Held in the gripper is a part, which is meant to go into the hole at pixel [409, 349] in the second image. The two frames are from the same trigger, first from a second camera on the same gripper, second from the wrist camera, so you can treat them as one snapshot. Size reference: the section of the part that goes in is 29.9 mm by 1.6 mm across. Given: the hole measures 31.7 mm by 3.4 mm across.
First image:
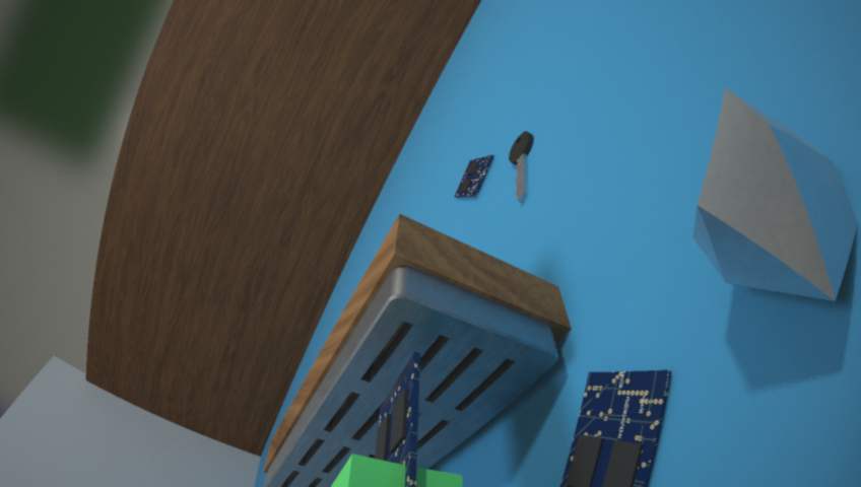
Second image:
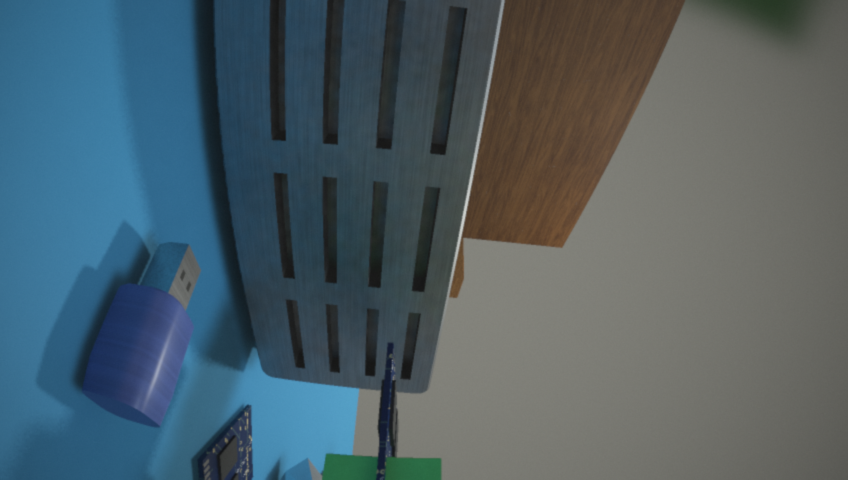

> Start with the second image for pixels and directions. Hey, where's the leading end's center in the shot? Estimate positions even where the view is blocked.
(392, 375)

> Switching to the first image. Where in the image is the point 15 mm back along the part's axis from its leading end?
(395, 426)

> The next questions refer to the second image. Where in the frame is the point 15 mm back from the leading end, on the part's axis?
(389, 419)

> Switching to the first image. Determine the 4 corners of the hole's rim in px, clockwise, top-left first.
(403, 320), (414, 324), (369, 382), (360, 379)

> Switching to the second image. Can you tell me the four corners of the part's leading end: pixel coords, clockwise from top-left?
(387, 342), (393, 342), (397, 403), (392, 403)

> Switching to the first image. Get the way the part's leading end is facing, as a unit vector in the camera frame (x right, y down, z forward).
[0.01, -0.58, 0.81]

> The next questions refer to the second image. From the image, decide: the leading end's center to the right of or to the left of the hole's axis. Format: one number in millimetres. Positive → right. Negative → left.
-4.5

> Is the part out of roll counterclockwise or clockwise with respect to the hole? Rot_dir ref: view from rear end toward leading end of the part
Counterclockwise

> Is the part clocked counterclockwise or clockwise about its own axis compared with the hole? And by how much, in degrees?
6 degrees counterclockwise

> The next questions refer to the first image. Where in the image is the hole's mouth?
(385, 354)

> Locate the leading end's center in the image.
(398, 382)

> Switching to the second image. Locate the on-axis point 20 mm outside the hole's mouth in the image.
(407, 404)

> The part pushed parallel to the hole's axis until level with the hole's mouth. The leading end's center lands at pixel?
(394, 350)

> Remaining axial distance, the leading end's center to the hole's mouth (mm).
9.6 mm

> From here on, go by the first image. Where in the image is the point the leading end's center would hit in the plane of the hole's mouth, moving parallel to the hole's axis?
(400, 356)

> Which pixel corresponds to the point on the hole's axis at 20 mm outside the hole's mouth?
(379, 409)

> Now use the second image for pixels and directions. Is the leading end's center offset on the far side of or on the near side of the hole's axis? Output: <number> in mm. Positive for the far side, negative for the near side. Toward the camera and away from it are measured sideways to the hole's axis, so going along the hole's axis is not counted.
1.1

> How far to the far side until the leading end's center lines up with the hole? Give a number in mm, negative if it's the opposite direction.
-1.1

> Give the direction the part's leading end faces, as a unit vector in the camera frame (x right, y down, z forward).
[0.01, -0.58, 0.81]
